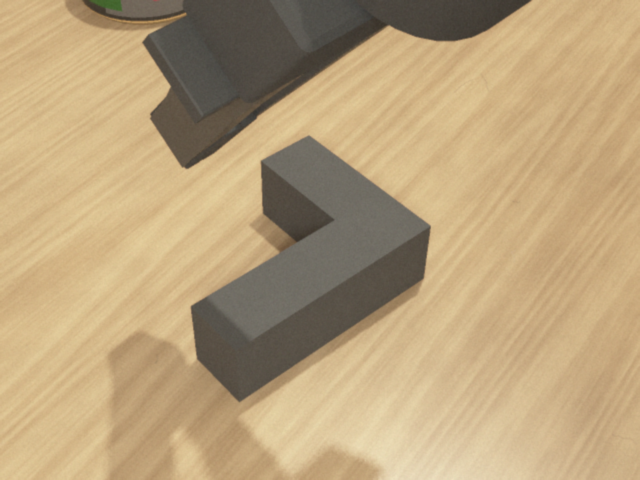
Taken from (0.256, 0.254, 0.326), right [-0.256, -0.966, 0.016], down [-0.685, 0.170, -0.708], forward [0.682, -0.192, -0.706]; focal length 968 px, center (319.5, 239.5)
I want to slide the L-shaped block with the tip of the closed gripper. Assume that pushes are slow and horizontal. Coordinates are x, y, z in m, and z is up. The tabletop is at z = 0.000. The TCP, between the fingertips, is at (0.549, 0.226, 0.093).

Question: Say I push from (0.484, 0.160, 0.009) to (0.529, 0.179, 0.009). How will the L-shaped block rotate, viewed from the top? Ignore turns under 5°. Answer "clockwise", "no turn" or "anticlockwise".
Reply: clockwise
